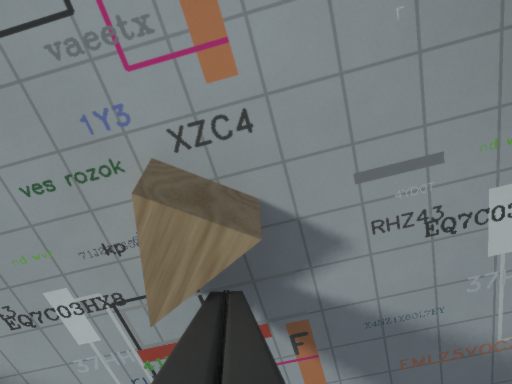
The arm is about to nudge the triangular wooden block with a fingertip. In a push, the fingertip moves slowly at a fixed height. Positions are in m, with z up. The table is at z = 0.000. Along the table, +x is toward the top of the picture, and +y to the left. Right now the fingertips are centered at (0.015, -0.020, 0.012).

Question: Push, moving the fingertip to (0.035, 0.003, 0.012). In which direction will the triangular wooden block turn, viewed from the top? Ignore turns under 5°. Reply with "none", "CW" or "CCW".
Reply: CW

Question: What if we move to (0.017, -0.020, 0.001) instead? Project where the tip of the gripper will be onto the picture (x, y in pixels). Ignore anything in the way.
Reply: (228, 282)

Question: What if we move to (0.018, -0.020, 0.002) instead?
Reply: (228, 282)

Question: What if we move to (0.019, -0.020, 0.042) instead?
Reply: (222, 378)

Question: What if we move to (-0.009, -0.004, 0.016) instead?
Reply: (185, 365)

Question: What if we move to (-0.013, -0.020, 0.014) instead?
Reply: (230, 368)
